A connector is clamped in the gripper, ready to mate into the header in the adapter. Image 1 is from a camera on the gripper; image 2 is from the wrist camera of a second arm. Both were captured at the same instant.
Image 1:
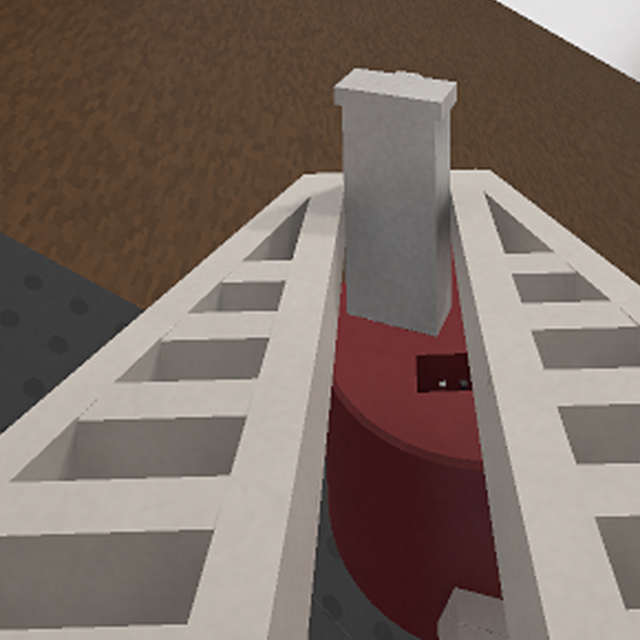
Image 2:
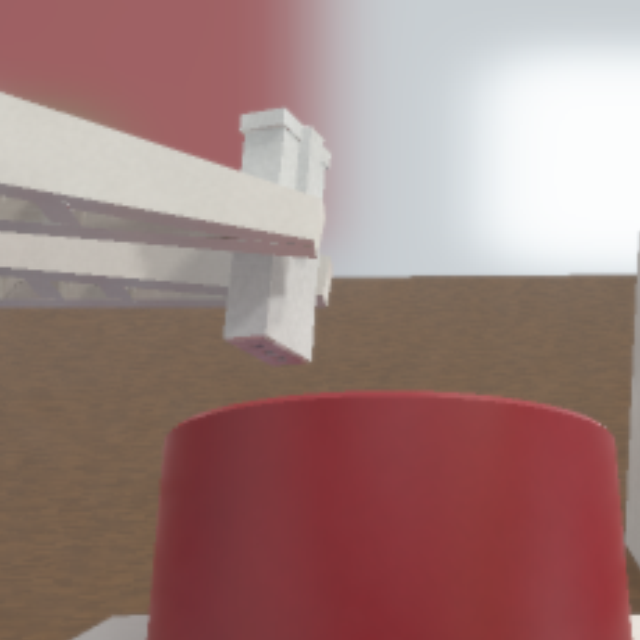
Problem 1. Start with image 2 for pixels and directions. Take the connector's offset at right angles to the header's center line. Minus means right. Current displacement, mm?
4.2 mm
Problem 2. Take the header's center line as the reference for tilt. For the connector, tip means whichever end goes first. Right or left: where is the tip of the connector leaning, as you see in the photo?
left
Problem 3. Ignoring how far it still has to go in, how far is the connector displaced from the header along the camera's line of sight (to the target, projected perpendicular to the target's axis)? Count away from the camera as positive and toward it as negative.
+7.8 mm
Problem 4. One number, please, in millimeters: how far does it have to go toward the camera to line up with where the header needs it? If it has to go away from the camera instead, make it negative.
+7.8 mm
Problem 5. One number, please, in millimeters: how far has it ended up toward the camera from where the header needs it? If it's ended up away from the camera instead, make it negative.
-7.8 mm
